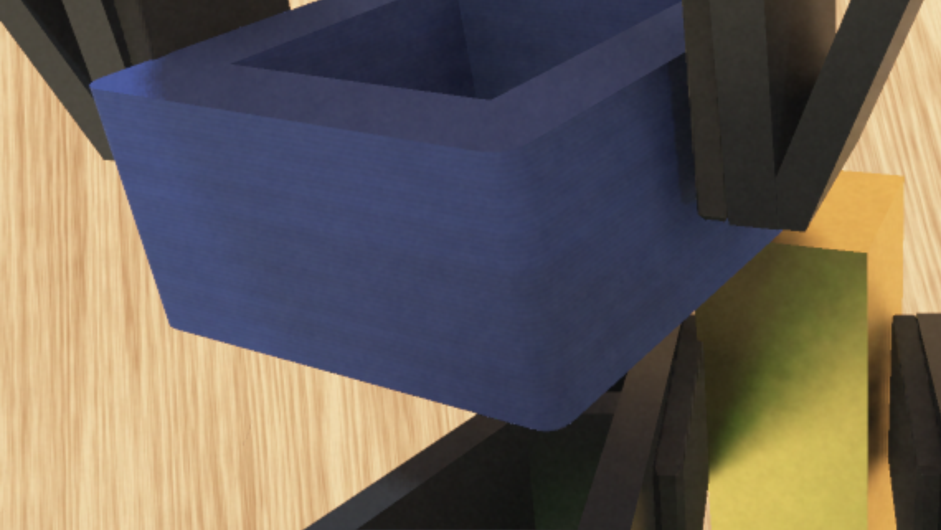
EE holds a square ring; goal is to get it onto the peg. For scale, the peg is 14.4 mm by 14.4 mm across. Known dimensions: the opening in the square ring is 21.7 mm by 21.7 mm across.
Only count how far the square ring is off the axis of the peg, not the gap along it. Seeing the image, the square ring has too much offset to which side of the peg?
The left

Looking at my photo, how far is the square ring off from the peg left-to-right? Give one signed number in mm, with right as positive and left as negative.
-22.8 mm

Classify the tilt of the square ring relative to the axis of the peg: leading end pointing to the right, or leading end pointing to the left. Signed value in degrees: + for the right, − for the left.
2

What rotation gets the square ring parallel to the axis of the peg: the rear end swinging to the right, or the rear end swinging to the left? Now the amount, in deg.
Right, 2°

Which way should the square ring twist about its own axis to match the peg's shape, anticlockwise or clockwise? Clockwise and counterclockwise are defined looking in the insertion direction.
Anticlockwise

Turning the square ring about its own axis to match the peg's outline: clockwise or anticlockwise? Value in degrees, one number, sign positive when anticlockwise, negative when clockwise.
11

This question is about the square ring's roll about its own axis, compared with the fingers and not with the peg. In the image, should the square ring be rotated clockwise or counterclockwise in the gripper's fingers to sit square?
counterclockwise

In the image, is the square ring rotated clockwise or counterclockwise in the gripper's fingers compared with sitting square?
clockwise

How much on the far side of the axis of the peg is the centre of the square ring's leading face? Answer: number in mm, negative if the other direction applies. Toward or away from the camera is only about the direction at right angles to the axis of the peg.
-7.1

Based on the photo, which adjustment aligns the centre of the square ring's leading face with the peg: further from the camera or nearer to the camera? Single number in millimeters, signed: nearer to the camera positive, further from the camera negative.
-7.1

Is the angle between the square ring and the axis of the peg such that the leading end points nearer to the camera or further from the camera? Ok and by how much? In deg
Nearer, 1°
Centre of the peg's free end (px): (801, 203)
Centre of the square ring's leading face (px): (511, 259)
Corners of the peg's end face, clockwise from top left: (744, 161), (904, 175), (867, 252), (689, 234)
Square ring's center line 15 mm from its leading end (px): (476, 68)
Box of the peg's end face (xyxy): [689, 161, 904, 252]
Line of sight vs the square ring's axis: 64°

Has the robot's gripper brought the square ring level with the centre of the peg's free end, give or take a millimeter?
Yes
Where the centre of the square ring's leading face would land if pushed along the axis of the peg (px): (513, 269)
